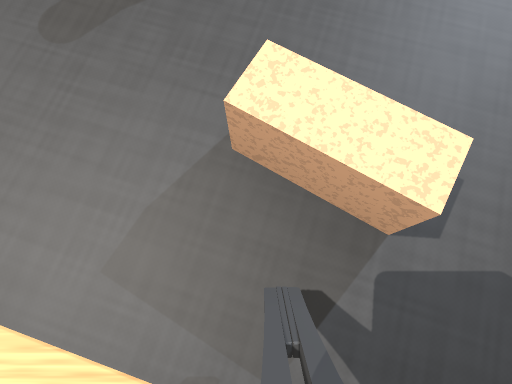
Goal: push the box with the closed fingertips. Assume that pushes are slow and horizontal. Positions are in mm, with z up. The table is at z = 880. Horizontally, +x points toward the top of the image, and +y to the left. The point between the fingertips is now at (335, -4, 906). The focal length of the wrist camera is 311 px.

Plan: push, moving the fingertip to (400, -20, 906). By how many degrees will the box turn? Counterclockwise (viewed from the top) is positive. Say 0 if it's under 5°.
-11
